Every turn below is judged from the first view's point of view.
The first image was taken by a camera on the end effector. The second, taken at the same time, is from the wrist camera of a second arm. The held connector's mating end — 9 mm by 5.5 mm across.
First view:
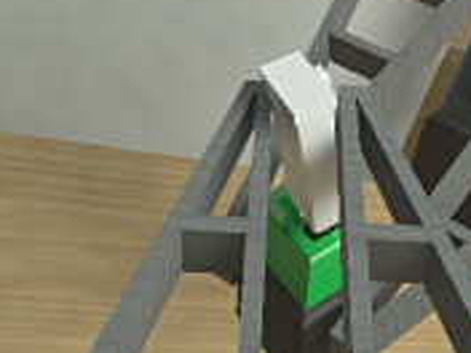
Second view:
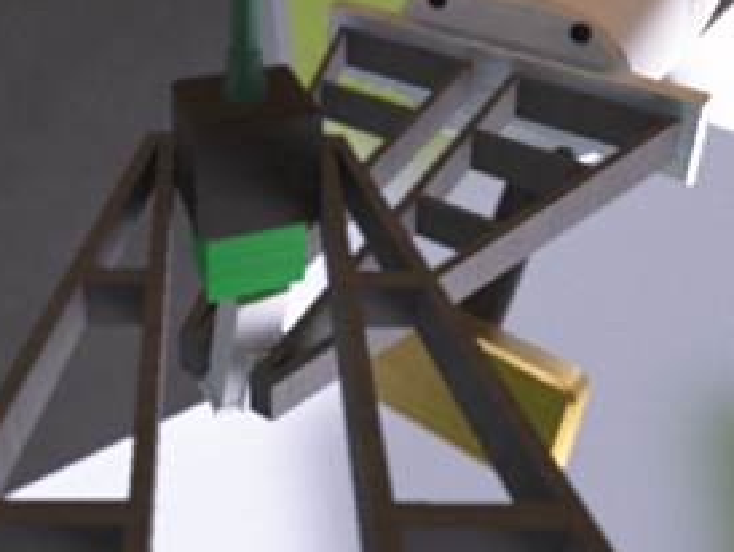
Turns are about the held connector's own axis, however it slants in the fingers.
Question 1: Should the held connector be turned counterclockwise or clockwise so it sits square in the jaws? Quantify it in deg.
Clockwise, 28 deg

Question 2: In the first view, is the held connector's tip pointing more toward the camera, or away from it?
Away

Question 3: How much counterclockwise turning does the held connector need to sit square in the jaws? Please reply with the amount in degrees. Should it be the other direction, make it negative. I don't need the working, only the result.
-28
